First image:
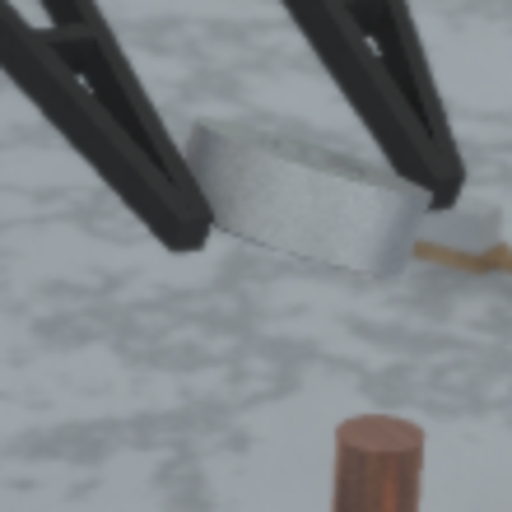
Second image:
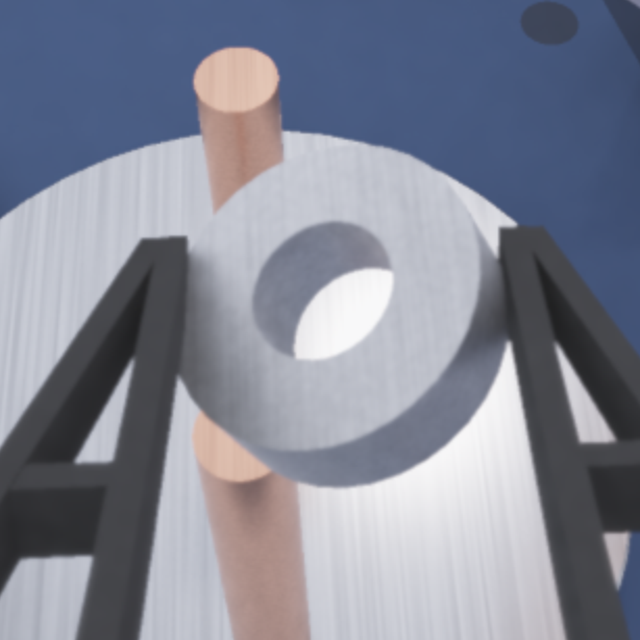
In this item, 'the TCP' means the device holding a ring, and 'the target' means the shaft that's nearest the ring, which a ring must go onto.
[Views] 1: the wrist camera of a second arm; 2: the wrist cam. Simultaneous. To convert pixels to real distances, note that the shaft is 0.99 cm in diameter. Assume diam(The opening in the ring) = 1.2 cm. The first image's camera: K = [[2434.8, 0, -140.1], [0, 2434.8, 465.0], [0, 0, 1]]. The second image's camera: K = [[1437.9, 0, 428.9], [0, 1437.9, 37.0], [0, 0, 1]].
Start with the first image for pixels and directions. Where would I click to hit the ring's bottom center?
(284, 236)
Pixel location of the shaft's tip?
(380, 433)
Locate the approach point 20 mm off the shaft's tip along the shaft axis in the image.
(392, 267)
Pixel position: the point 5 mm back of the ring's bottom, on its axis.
(300, 191)
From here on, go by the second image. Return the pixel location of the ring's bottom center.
(360, 334)
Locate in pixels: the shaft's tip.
(242, 433)
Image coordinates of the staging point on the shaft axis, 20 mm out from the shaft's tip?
(227, 331)
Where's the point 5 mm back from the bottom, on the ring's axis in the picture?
(339, 309)
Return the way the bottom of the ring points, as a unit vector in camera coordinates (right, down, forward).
[0.31, 0.56, 0.76]
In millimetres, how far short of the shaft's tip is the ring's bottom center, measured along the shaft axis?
24.4 mm
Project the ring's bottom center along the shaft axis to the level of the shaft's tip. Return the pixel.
(361, 458)
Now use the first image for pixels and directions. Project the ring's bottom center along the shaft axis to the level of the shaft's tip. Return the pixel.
(274, 439)
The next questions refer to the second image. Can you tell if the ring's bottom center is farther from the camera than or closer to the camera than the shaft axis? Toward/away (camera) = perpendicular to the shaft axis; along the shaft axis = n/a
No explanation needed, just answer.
Closer
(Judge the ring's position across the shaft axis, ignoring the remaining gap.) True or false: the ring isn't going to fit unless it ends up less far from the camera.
False
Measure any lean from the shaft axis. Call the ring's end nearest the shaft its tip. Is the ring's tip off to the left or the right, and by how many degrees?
The right, 21°
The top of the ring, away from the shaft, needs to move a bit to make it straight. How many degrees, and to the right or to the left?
21° to the right
